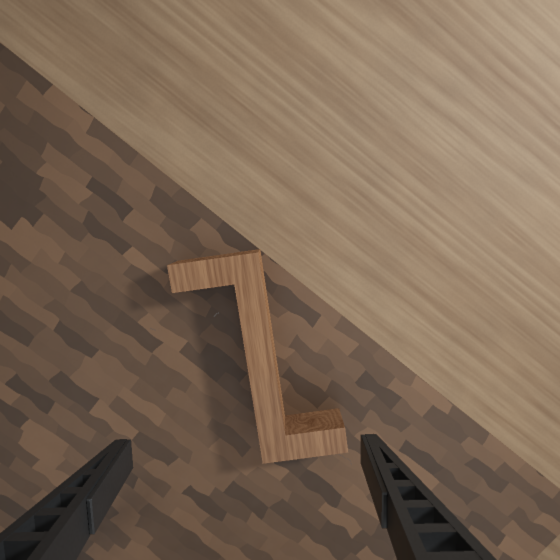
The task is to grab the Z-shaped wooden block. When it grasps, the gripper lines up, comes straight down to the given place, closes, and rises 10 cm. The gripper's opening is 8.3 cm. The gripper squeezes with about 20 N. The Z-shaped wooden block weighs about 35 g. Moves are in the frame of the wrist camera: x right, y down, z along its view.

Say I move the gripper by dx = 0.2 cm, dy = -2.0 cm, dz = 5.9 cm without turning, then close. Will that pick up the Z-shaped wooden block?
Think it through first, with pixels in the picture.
Open fingertips: [176, 365] and [342, 362]
Their height above the table: 3.0 cm
Way in: clear.
Between the pads: nothing. They close 0.7 cm short of it.
Answer: No
